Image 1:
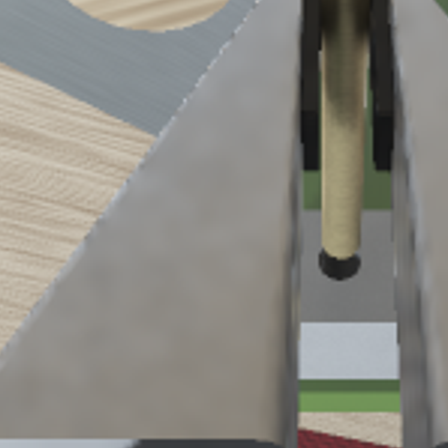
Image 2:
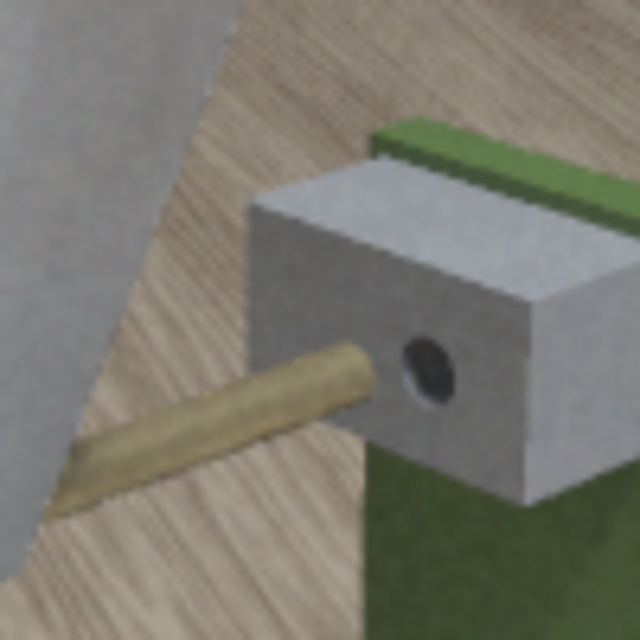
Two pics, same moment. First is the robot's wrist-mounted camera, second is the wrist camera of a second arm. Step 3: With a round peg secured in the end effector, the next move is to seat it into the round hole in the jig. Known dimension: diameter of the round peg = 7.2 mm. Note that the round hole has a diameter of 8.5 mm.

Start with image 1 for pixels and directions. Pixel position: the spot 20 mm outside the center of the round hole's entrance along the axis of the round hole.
(340, 201)
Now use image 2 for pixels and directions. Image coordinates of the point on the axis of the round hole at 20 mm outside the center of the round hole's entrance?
(300, 421)
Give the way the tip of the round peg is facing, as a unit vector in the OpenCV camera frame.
[0.74, -0.27, 0.61]
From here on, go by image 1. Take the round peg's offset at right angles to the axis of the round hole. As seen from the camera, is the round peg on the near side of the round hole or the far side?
near
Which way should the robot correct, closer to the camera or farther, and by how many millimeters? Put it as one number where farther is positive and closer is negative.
+3.3 mm
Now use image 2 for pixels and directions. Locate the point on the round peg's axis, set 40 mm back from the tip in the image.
(72, 478)
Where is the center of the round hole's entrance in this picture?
(427, 372)
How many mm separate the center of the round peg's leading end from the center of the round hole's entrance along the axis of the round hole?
12.1 mm
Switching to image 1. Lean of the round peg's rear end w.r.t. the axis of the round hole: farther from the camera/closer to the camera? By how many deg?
0 degrees
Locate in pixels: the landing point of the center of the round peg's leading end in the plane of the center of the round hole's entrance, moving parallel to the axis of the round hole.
(340, 275)
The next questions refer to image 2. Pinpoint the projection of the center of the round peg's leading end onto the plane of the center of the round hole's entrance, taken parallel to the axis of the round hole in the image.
(427, 344)
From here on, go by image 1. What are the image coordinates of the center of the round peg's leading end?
(341, 241)
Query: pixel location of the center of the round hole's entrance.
(339, 260)
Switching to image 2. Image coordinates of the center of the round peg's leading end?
(351, 373)
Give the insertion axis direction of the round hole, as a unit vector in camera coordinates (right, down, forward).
[0.74, -0.27, 0.61]
